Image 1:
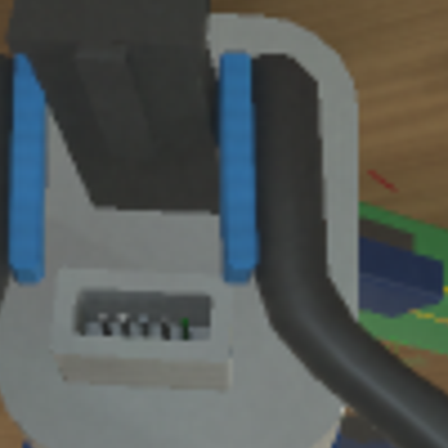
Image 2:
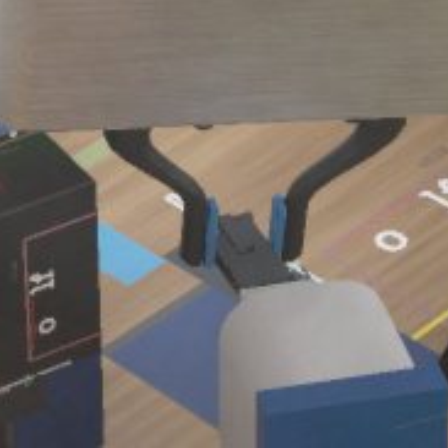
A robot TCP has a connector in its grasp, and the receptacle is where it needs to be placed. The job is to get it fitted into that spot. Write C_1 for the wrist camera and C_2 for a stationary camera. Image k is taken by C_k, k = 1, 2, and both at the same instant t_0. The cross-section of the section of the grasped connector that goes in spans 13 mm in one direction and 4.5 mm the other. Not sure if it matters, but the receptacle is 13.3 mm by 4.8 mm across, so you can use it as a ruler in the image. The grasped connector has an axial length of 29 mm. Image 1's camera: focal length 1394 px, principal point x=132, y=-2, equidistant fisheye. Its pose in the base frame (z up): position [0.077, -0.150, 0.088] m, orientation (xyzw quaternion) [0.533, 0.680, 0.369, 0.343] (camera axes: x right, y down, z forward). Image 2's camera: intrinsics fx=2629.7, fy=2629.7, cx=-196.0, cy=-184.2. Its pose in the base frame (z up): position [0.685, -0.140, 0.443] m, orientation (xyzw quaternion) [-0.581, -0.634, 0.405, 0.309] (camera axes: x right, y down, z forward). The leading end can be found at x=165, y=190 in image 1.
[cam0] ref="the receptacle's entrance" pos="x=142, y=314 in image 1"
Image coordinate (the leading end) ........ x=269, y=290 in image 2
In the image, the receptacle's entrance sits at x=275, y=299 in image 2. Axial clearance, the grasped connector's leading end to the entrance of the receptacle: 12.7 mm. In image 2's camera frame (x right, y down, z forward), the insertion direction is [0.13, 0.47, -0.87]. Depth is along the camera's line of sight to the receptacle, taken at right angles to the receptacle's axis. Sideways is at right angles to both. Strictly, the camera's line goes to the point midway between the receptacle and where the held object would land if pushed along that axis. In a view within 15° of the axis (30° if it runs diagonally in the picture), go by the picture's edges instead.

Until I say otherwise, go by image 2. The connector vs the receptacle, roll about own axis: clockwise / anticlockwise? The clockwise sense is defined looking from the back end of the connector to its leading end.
clockwise
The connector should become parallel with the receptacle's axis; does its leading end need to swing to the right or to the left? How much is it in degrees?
8° left
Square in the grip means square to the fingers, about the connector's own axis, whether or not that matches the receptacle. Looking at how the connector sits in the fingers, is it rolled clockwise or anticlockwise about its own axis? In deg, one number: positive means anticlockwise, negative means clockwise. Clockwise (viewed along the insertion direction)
-8
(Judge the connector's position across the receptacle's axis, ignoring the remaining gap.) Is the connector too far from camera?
Yes
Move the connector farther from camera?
No
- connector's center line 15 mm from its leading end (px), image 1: x=137, y=108
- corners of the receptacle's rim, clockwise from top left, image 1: x=76, y=287, x=212, y=294, x=209, y=341, x=72, y=334
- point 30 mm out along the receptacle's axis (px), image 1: x=121, y=202
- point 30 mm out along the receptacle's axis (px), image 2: x=240, y=220
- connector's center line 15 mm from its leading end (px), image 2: x=245, y=257
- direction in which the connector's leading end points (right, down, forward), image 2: [0.23, 0.38, -0.89]
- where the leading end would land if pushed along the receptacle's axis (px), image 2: x=285, y=325
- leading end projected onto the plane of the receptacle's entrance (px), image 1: x=170, y=238
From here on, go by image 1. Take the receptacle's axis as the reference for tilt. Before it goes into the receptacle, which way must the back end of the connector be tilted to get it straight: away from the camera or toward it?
The back end must be tilted 6° toward the camera.
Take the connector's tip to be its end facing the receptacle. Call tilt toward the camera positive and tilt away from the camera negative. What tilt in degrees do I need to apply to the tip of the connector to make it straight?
-6°
